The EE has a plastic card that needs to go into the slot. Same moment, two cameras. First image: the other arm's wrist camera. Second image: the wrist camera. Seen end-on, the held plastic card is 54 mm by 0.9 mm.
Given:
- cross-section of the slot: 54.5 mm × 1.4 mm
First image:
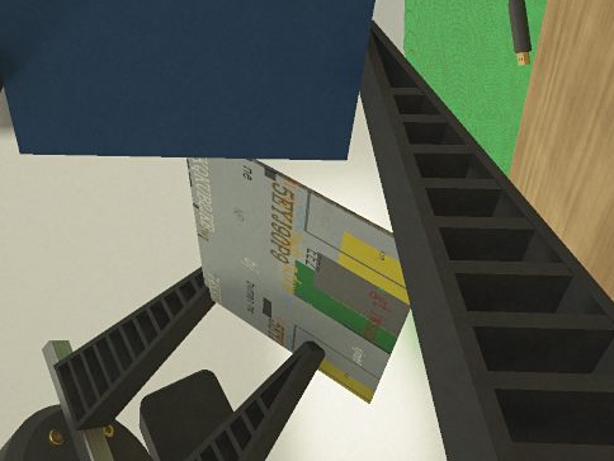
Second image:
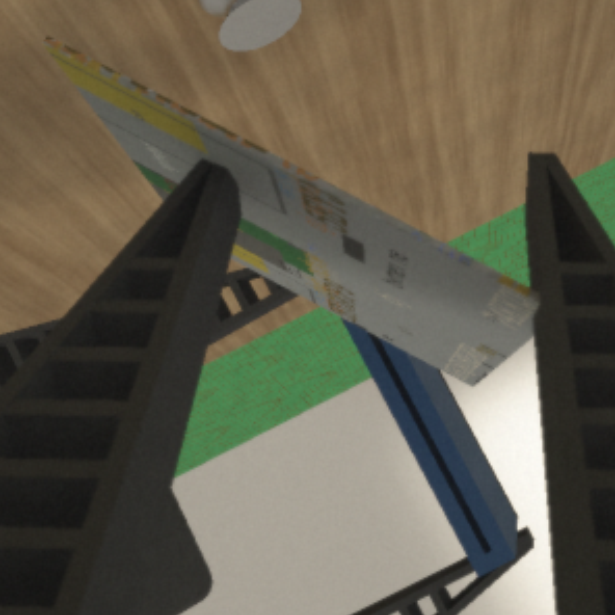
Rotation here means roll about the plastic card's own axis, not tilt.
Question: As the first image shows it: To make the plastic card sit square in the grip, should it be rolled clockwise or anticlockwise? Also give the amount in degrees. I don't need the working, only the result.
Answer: clockwise, 27°
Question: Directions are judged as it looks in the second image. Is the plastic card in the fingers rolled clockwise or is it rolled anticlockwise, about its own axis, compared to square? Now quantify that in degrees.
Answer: clockwise, 27°
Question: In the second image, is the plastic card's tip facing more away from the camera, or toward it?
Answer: away
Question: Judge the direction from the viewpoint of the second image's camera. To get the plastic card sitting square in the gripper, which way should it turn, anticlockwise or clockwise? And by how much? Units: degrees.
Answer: anticlockwise, 27°
